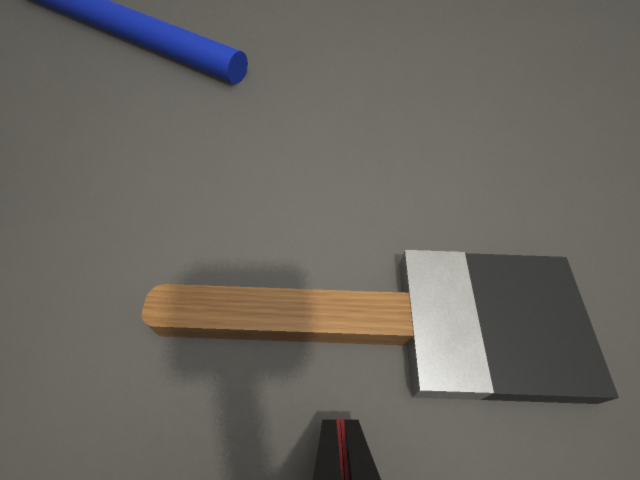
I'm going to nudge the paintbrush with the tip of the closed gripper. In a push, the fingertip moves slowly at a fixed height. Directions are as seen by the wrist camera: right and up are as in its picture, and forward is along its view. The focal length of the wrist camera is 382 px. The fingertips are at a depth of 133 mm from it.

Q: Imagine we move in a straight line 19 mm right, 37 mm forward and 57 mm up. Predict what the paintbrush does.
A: It slides, and turns clockwise by about 30° (seen from above).

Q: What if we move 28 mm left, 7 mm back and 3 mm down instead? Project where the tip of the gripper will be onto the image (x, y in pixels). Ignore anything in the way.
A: (257, 447)

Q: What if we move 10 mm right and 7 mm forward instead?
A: (367, 419)

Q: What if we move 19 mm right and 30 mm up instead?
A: (394, 341)
